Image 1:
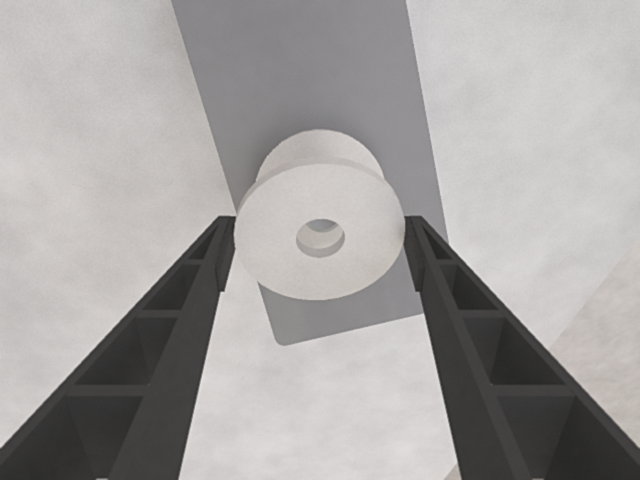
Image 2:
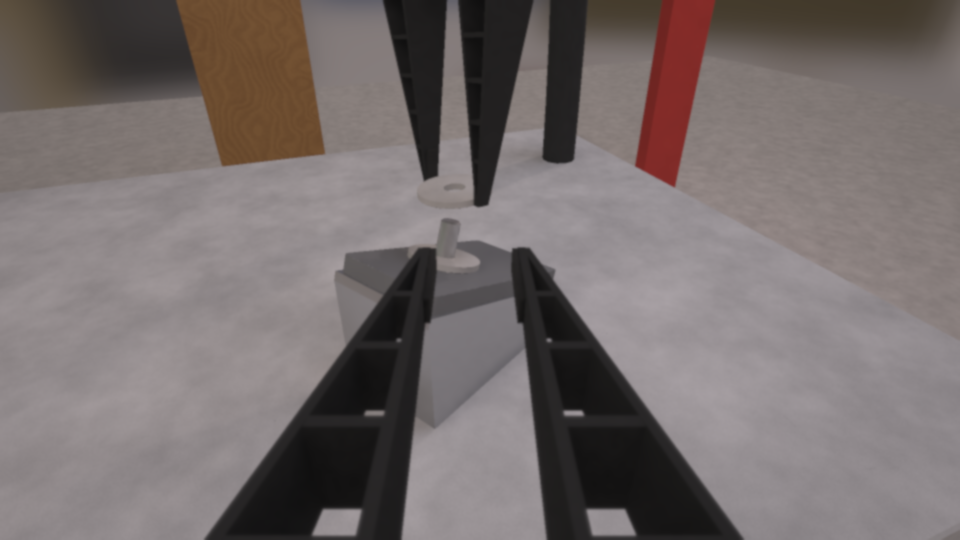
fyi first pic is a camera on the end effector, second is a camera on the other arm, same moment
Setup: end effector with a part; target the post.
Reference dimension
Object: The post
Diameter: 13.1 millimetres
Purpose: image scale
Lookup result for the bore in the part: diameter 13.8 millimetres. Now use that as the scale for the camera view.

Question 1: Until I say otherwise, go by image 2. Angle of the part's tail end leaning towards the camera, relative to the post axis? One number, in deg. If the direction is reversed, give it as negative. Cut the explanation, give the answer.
15
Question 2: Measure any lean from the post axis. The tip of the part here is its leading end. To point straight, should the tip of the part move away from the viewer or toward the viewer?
toward
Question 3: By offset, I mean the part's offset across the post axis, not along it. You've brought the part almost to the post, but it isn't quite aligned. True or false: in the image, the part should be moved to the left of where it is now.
False
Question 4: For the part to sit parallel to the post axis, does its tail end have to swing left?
No
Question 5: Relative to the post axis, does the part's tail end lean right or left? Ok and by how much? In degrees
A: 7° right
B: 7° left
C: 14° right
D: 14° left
D
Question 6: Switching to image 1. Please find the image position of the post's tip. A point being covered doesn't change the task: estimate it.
x=322, y=214
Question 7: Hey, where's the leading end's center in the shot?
x=319, y=229
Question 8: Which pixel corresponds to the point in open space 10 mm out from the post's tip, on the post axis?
x=323, y=222
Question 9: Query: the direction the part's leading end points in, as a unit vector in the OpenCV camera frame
[-0.07, -0.61, 0.79]
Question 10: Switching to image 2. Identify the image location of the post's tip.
x=451, y=220
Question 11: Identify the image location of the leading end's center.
x=454, y=193
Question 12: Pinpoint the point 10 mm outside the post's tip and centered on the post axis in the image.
x=454, y=205
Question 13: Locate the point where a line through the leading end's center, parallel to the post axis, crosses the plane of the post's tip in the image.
x=449, y=219
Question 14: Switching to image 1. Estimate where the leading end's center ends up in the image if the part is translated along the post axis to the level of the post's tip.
x=317, y=214
